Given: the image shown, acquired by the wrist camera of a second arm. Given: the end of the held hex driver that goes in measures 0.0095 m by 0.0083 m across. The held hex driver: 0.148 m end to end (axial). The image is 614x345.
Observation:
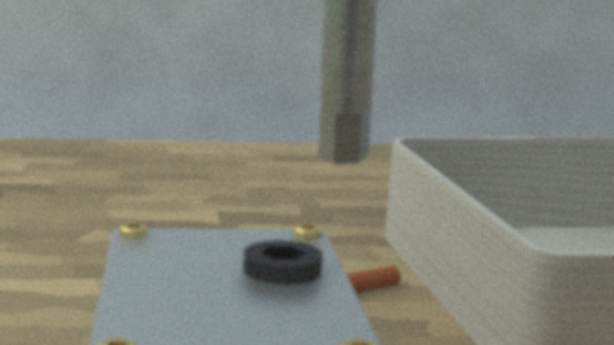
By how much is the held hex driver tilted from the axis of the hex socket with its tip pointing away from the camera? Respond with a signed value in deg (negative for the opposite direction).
+6
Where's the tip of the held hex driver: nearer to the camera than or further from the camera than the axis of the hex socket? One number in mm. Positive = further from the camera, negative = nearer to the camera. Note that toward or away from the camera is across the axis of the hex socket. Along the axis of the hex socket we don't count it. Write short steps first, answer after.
Tip at (343, 158), hex socket at (283, 252)
Gap along the axis ≈ 24.6 mm
Pushed straight in, it lands at (335, 279)
Its miss has a component of 23.5 px nearer to the camera
Scale that way ≈ 1.63 px/mm
Offset = 23.5 / 1.63 = 14.4 mm
Answer: -14.4
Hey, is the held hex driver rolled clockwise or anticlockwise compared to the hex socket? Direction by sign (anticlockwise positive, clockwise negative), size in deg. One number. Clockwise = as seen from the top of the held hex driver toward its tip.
-3
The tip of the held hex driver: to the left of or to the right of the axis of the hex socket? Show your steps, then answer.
Tip at (343, 158), hex socket at (283, 252)
Gap along the axis ≈ 24.6 mm
Pushed straight in, it lands at (335, 279)
Its miss has a component of 53.5 px to the right
Scale that way ≈ 4.86 px/mm
Offset = 53.5 / 4.86 = 11.0 mm
Answer: Right
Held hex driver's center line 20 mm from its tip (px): (348, 53)
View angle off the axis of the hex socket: 71 degrees
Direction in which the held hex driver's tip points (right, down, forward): [0.03, 0.91, 0.42]
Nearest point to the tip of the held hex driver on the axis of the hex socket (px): (288, 139)
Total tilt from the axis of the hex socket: 6 degrees
